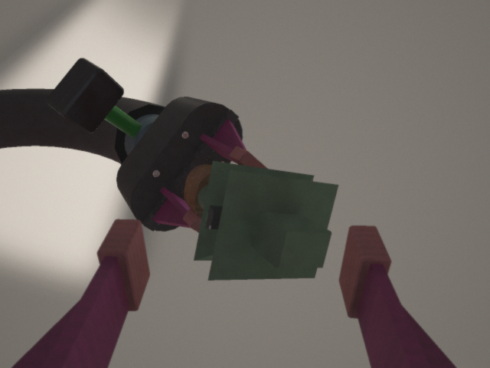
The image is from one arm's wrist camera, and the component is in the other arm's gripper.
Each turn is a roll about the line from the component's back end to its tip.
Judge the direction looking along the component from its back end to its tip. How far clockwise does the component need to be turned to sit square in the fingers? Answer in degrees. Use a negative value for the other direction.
-28

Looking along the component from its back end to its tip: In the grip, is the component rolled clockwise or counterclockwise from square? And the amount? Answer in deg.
Clockwise, 28°
